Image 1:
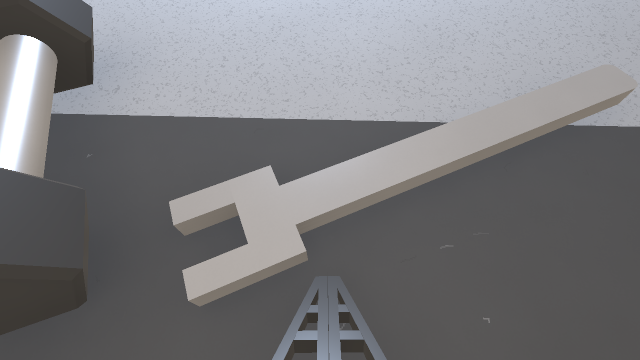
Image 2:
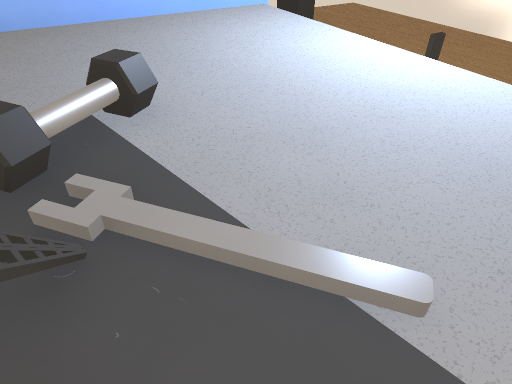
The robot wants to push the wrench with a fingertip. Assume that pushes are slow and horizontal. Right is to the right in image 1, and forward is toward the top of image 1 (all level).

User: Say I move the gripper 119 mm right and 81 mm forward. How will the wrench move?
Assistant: It slides along with almost no turn.

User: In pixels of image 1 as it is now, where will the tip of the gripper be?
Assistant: (548, 124)

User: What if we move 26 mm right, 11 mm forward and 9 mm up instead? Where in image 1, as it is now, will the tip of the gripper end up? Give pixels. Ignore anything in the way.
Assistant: (392, 247)

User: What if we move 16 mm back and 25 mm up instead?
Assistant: (328, 312)
